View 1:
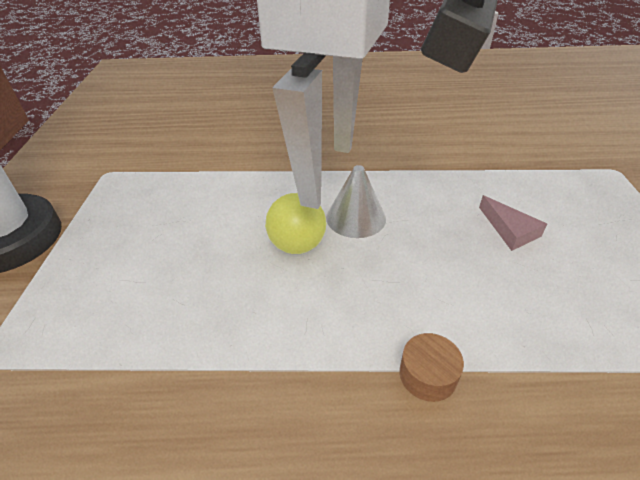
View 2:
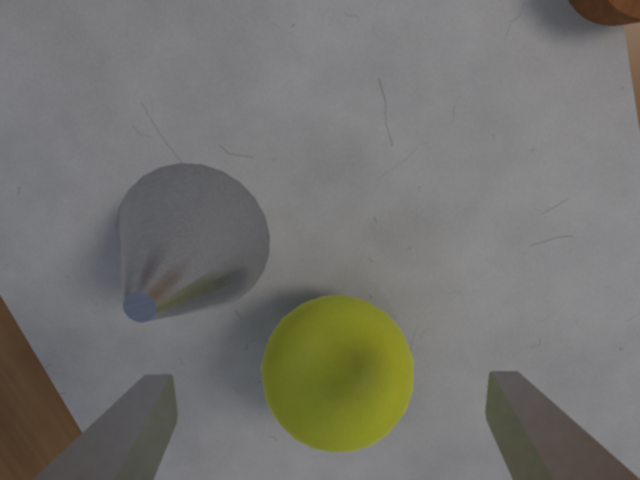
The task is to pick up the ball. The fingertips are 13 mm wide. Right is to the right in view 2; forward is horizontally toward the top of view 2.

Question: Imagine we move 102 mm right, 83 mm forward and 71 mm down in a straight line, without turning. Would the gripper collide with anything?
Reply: No
